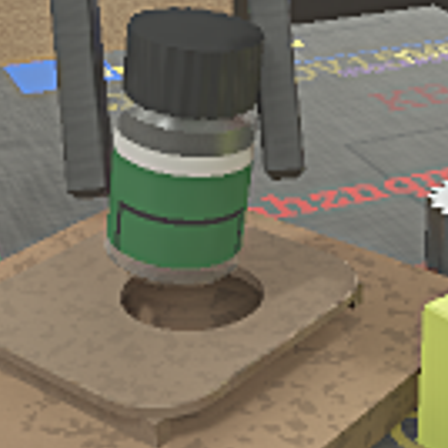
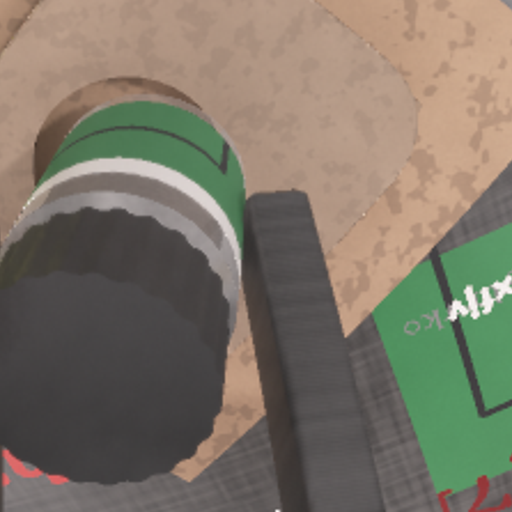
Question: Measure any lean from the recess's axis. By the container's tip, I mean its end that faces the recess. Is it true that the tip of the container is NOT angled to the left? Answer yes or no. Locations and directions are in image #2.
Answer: yes
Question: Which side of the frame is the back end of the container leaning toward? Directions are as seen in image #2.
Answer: Left
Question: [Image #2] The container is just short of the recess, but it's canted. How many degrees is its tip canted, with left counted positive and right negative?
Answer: -7°
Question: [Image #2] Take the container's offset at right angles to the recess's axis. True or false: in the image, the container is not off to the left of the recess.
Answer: True
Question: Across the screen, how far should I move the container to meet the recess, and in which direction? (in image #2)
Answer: 3.2 mm to the left
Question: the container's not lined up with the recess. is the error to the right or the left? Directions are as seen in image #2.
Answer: to the right
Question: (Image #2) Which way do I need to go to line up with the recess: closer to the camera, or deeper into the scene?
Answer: Deeper into the scene.
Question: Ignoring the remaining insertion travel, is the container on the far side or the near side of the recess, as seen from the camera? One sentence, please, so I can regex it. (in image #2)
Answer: It is on the near side.
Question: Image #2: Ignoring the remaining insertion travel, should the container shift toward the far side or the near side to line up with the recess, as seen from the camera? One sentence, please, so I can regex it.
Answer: It should shift toward the far side.
